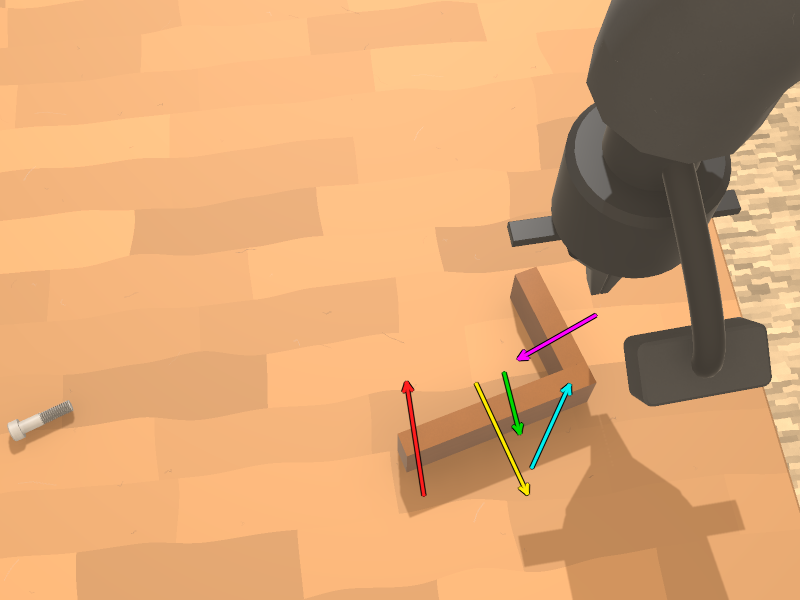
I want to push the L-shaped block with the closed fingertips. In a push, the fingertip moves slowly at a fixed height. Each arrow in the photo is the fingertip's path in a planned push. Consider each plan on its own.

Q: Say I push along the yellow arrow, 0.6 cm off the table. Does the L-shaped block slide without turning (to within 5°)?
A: No

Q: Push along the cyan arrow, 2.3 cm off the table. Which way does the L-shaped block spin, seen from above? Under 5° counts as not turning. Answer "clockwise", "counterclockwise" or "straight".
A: counterclockwise

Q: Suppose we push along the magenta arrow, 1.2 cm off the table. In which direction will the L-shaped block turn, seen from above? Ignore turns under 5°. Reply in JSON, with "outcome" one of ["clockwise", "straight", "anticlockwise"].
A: {"outcome": "anticlockwise"}
